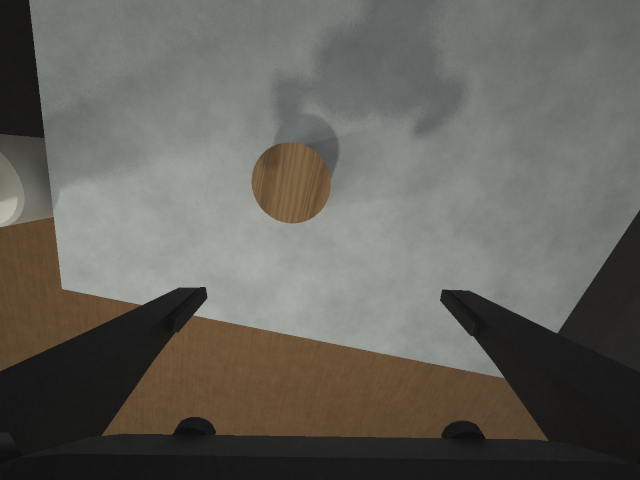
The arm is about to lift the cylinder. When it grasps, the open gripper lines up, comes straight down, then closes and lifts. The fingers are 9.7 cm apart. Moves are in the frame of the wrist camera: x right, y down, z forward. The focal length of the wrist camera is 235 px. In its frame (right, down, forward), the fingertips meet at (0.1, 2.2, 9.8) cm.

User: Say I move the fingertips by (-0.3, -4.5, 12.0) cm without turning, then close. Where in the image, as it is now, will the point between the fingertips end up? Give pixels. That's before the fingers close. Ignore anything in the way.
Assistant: (318, 215)

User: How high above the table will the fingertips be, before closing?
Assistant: 2.9 cm

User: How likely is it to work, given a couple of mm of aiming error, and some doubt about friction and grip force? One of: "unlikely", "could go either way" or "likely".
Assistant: unlikely

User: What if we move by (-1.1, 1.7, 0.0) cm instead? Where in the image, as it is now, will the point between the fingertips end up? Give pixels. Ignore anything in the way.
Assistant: (296, 334)

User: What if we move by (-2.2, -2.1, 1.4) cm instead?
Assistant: (277, 242)
